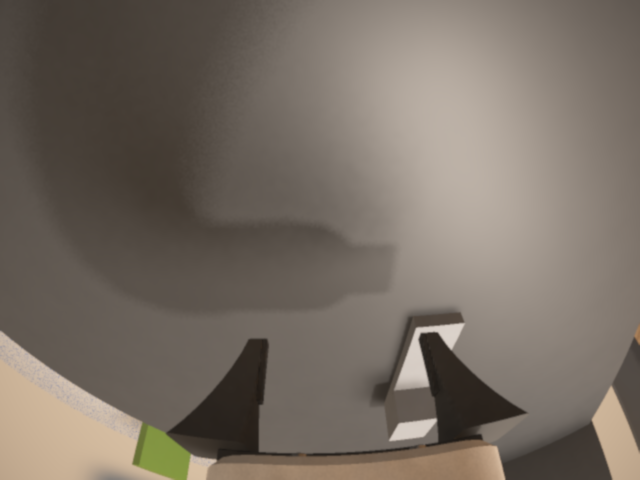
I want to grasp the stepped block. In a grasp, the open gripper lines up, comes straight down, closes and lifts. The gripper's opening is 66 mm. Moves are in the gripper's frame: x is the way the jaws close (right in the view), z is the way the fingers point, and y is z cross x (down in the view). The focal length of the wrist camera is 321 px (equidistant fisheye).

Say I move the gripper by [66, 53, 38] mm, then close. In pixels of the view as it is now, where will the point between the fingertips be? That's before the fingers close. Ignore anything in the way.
[436, 331]

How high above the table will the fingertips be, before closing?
3 mm

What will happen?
It's held firmly, and lifts cleanly.

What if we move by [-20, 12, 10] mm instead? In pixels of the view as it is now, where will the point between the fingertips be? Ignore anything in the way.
[301, 337]

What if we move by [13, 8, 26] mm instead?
[365, 304]
